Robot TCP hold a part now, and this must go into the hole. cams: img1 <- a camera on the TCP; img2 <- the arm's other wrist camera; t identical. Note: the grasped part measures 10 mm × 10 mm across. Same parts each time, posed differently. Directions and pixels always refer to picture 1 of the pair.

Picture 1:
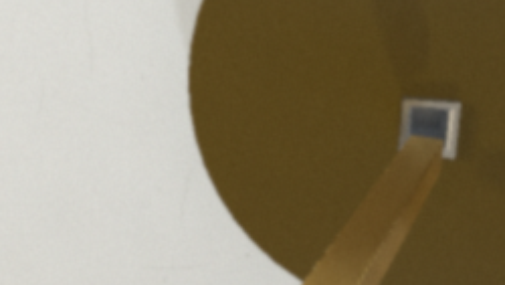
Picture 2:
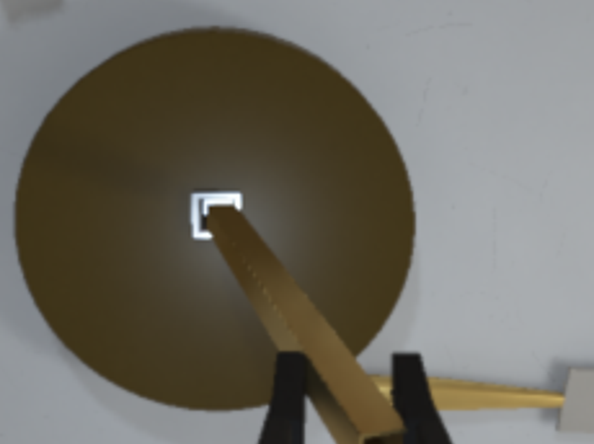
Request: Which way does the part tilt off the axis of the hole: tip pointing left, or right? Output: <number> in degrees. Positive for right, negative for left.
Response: 13
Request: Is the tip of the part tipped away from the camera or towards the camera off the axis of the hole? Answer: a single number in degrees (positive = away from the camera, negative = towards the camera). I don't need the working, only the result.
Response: 6
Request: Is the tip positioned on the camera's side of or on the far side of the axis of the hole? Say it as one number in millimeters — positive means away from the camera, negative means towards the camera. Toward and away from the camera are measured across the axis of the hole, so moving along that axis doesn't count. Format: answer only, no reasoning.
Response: 2.9
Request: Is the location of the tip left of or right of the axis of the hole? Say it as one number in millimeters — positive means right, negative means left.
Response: -3.1
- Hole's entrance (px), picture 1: [429, 129]
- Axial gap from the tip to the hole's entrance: 12.3 mm

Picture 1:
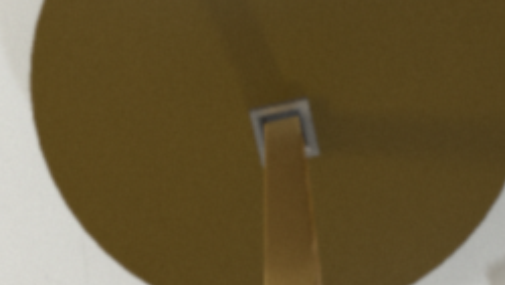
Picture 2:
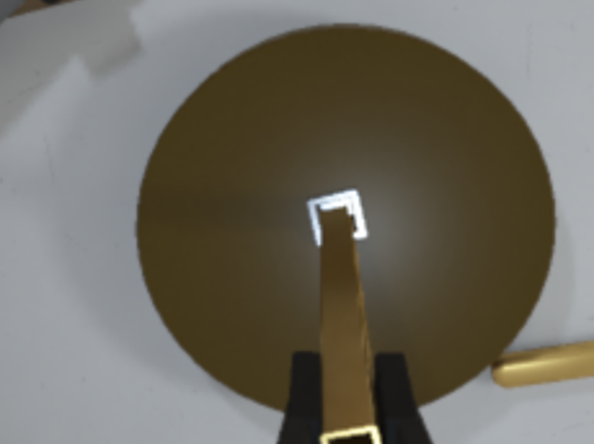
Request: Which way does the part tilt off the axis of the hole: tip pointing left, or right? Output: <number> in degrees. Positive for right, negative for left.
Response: 0
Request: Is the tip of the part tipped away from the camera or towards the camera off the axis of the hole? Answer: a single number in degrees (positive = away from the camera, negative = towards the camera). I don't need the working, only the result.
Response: 0
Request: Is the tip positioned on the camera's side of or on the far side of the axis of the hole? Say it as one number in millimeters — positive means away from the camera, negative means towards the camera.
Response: 0.1
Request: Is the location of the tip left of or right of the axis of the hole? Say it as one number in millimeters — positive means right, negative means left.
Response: 0.0
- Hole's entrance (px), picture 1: [284, 133]
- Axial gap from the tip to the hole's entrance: 2.0 mm

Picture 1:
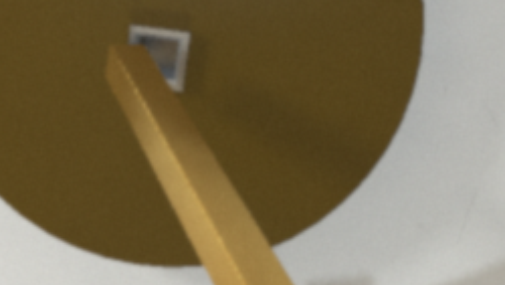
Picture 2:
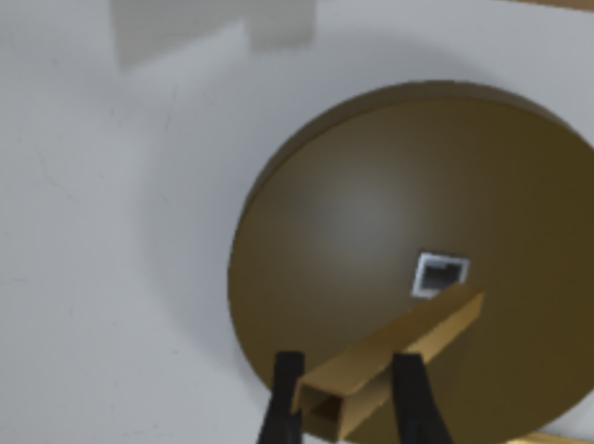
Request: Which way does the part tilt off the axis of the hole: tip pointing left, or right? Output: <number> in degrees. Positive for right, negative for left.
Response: -21
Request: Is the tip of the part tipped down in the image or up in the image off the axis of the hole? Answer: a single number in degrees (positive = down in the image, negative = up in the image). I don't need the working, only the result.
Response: -18
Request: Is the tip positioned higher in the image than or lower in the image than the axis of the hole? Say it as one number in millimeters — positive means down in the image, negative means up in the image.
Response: -0.8
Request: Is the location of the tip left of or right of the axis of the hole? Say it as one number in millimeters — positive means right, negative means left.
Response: -7.3
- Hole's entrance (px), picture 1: [156, 58]
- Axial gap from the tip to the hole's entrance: 13.0 mm
